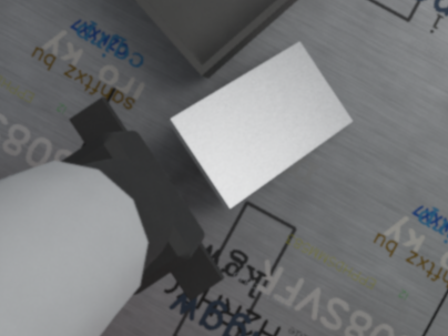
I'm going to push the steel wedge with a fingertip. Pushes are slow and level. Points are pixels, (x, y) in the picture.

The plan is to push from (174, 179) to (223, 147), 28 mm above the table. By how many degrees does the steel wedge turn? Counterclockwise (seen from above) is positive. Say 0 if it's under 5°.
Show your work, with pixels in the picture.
In the picture, it goes mostly right.
The center of mass is at (248, 132).
The push's line passes through the center of mass.
Pushing right, through the center of mass, slides it with almost no turn.
Answer: 0
